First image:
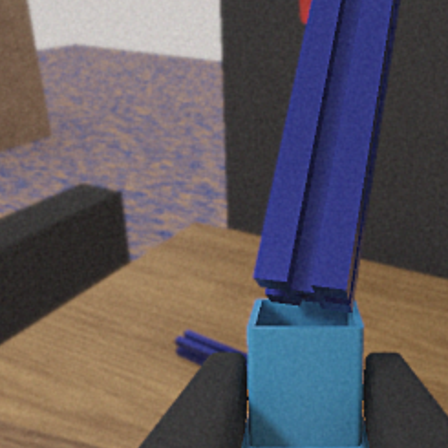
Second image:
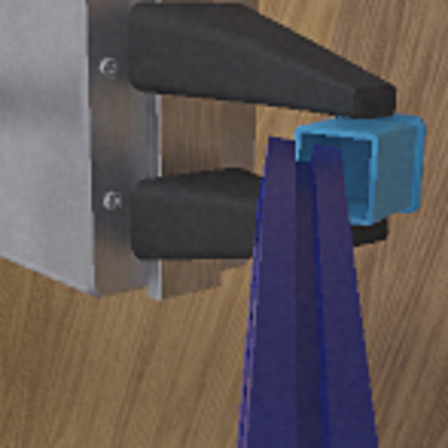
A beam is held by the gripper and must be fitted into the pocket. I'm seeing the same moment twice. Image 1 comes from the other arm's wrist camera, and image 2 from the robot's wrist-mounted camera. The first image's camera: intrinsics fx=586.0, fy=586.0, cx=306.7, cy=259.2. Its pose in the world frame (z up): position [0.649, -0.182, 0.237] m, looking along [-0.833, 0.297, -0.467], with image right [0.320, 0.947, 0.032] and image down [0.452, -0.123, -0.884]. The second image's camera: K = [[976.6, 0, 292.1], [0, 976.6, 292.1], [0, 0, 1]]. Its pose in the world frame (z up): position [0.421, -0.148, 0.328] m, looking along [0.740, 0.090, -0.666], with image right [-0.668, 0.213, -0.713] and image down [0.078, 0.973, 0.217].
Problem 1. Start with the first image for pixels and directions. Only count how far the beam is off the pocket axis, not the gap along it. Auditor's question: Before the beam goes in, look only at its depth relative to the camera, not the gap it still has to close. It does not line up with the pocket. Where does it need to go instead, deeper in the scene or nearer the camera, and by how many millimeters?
Deeper in the scene, 6.0 mm
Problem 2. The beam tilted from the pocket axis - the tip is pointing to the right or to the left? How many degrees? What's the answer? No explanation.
left, 10°
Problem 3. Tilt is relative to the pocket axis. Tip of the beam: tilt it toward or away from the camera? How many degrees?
Away, 29°
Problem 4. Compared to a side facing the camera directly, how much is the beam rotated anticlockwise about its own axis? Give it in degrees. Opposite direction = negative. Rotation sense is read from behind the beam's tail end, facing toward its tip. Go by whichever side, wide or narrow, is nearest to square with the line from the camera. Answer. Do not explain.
-11
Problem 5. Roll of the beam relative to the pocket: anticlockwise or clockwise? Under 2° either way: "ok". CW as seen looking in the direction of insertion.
clockwise
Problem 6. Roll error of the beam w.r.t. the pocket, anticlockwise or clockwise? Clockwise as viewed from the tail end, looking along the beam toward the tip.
clockwise
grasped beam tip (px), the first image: [305, 296]
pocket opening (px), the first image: [305, 312]
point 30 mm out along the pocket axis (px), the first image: [305, 141]
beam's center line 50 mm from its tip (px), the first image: [350, 49]
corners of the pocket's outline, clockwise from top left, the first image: [262, 300], [348, 300], [356, 326], [254, 326]
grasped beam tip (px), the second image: [298, 175]
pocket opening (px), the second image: [333, 175]
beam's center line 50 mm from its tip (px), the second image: [299, 282]
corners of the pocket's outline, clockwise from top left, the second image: [300, 131], [372, 139], [367, 219], [297, 209]
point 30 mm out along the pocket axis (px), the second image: [261, 199]
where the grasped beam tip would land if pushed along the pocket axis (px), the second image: [308, 172]
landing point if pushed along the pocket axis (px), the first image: [305, 322]
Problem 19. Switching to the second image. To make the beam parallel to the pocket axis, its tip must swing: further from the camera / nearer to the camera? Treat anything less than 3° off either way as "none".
nearer
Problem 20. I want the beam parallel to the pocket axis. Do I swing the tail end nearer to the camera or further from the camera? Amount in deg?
further, 23°
